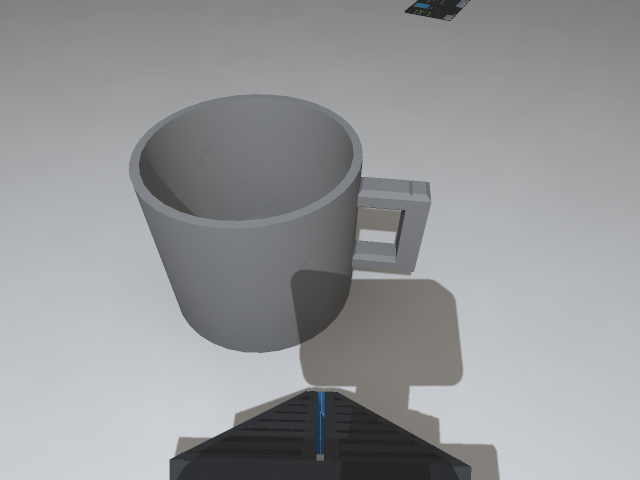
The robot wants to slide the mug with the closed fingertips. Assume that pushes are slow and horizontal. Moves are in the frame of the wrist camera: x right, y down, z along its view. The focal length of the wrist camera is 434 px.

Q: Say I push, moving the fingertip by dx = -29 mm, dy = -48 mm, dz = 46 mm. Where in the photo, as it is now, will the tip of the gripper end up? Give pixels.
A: (261, 274)

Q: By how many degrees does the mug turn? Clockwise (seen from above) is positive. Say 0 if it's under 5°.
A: 19

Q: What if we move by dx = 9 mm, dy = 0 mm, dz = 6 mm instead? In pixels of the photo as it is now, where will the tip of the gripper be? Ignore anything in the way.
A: (343, 404)

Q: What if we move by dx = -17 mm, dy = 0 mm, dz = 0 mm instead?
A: (276, 410)

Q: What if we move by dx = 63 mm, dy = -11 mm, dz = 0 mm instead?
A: (486, 380)

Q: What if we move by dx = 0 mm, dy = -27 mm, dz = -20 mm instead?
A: (321, 353)
